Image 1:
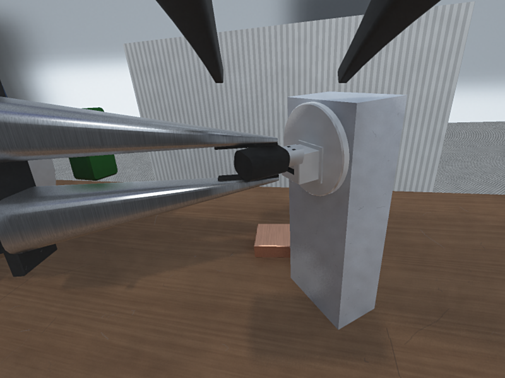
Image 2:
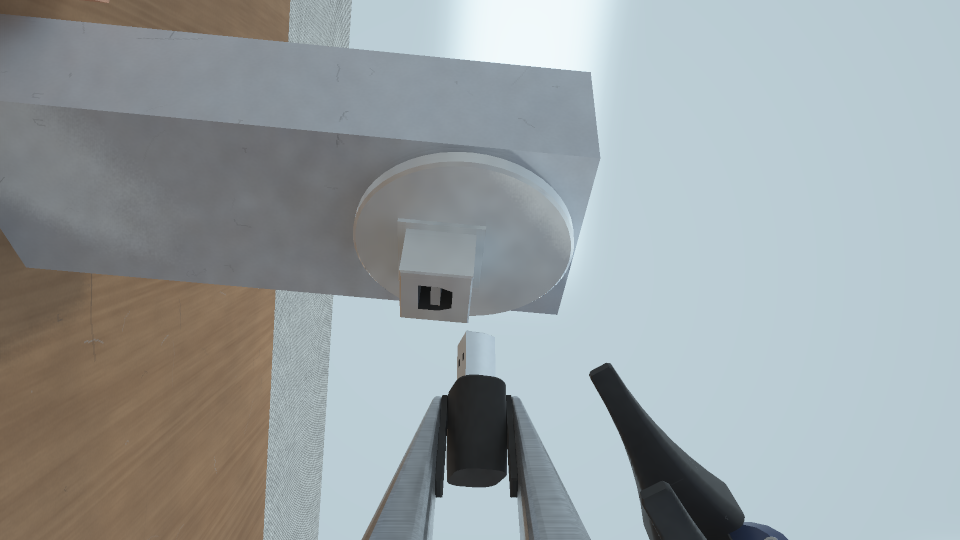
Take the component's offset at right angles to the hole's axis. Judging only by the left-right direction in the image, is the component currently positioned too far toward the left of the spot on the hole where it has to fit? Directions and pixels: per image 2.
No
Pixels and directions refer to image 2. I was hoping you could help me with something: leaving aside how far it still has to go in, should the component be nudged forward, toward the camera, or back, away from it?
forward
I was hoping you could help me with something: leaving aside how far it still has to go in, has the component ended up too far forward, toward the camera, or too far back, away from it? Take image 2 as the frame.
back
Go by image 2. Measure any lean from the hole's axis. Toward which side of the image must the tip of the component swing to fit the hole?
Right
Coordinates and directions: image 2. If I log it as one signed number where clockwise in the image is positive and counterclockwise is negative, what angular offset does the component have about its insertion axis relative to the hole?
12°
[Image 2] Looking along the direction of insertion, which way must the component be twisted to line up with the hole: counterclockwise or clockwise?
counterclockwise
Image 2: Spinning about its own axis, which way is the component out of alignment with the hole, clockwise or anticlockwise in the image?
It's out clockwise.
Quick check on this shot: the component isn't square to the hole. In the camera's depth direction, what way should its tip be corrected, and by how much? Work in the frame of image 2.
Away from the camera, 9°
